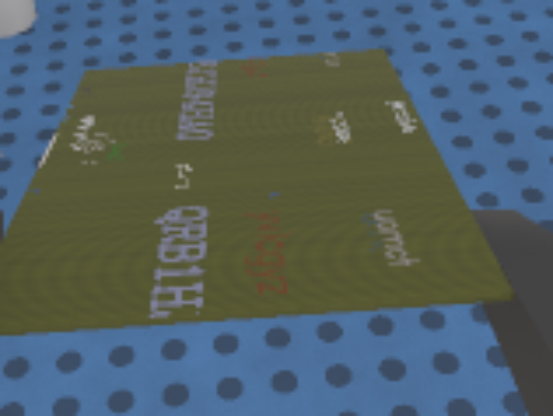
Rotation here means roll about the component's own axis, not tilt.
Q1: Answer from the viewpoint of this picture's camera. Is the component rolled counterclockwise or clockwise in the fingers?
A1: counterclockwise

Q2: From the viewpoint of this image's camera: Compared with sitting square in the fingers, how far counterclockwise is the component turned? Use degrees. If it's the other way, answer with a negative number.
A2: 4

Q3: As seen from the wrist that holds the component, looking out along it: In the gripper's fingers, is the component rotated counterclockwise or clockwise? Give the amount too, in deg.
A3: counterclockwise, 4°
